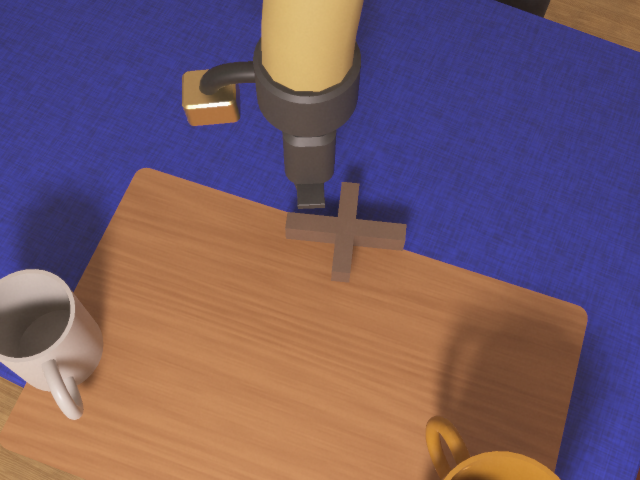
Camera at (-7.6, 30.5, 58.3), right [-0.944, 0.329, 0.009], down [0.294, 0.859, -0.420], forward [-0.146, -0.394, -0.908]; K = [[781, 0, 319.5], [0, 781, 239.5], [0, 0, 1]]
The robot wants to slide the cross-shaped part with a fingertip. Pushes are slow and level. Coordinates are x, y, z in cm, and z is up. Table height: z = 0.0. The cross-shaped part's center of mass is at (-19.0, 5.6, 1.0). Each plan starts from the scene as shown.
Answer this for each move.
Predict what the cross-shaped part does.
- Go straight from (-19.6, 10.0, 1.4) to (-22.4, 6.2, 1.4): It slides, and turns counterclockwise by about 25° (seen from above).
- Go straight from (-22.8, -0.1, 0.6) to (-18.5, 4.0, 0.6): It slides, and turns counterclockwise by about 20° (seen from above).
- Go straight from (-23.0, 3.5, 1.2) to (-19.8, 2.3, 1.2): It slides, and turns counterclockwise by about 25° (seen from above).
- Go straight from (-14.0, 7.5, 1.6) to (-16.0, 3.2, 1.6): It slides, and turns clockwise by about 25° (seen from above).
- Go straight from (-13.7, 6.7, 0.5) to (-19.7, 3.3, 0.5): It slides, and turns clockwise by about 45° (seen from above).
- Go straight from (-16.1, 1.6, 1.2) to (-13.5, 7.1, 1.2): It slides, and turns counterclockwise by about 45° (seen from above).
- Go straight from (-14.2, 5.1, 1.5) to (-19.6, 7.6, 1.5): It slides, and turns counterclockwise by about 30° (seen from above).
